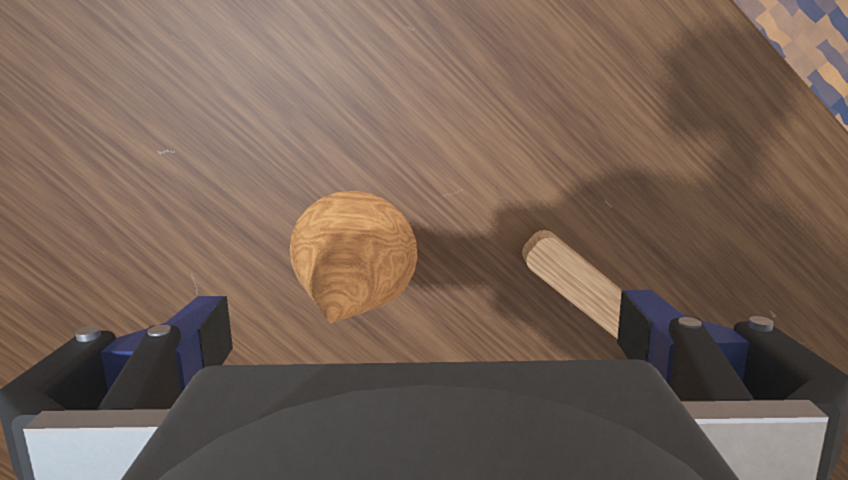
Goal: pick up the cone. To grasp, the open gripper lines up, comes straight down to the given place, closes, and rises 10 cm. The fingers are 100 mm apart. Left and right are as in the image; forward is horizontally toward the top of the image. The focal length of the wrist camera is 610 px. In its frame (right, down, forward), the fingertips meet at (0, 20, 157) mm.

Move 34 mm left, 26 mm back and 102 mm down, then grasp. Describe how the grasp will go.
It's held firmly, and lifts cleanly.

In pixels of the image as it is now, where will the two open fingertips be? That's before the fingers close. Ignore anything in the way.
(226, 279) and (460, 275)

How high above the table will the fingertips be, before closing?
27 mm

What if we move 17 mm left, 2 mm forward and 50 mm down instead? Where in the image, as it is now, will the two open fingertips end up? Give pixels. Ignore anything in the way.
(223, 253) and (522, 249)

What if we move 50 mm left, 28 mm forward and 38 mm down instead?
(92, 184) and (423, 179)
